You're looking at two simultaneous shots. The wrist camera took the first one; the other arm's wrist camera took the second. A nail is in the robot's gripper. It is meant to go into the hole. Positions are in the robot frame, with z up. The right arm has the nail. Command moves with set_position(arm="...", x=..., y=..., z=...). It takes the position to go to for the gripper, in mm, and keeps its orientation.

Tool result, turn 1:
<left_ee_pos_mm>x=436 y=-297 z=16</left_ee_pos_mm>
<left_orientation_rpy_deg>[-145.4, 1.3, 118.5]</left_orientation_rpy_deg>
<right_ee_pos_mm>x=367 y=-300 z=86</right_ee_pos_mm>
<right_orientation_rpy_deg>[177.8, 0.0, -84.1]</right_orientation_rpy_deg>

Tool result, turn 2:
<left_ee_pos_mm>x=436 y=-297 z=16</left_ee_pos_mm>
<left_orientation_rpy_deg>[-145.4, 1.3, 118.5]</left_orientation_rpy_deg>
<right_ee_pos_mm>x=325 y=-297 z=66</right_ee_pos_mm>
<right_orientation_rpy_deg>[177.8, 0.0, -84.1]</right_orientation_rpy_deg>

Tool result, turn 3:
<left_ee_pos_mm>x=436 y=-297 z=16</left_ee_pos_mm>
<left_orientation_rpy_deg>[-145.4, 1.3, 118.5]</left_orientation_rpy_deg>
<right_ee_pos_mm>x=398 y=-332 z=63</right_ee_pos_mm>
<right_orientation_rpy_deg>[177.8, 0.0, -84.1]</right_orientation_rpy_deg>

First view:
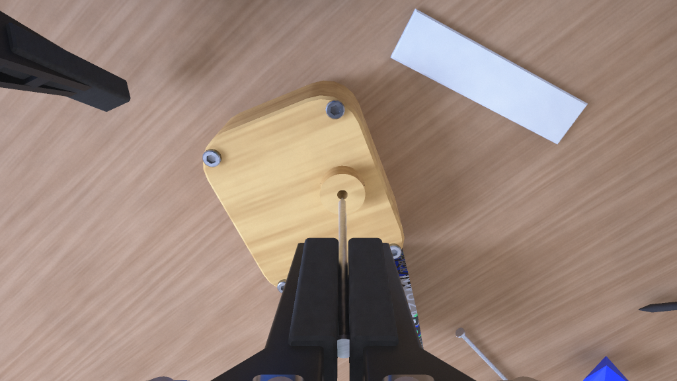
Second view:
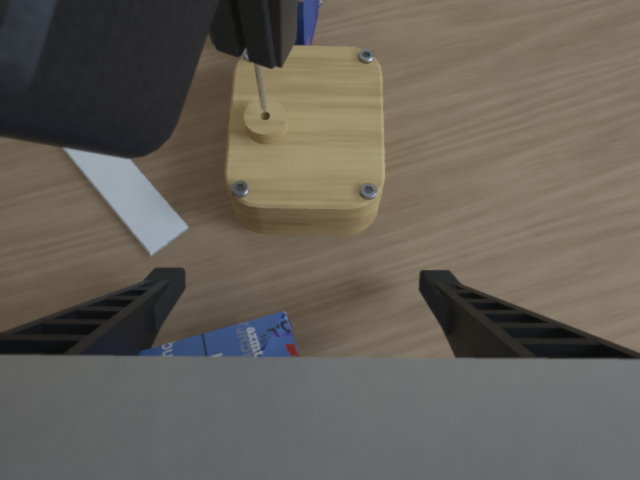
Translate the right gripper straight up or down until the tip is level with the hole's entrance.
set_position(arm="right", x=398, y=-332, z=61)

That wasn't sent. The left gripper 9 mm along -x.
set_position(arm="left", x=427, y=-297, z=16)
